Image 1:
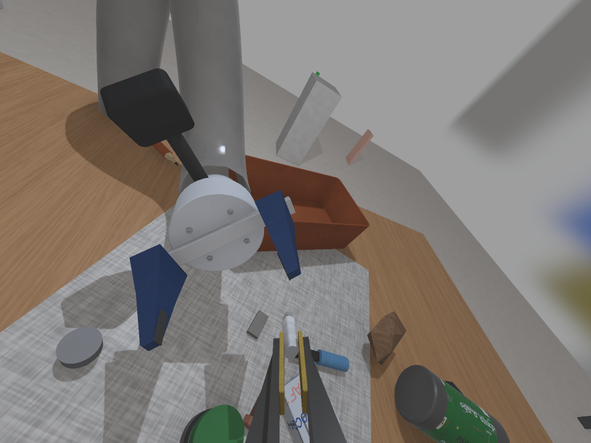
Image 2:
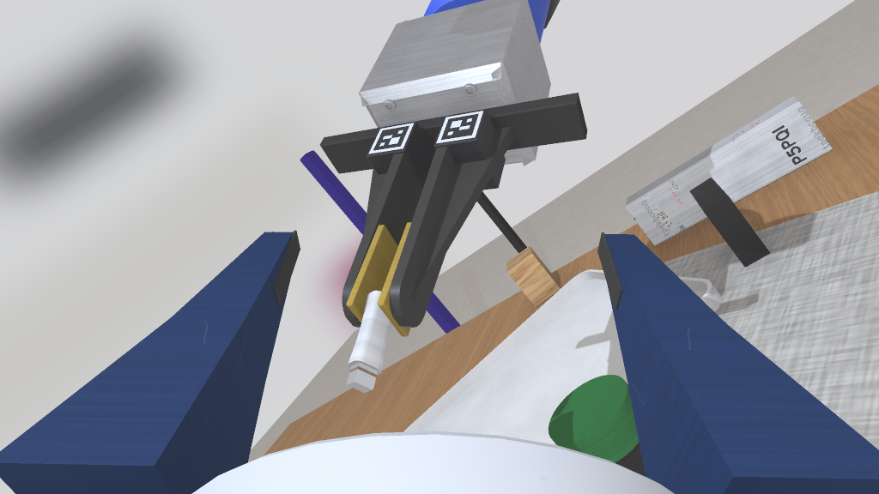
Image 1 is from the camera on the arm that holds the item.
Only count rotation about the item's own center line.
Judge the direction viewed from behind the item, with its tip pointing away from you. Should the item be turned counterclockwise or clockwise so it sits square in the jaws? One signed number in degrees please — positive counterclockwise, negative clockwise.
29
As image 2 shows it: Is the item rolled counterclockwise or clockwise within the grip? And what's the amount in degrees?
Counterclockwise, 29°
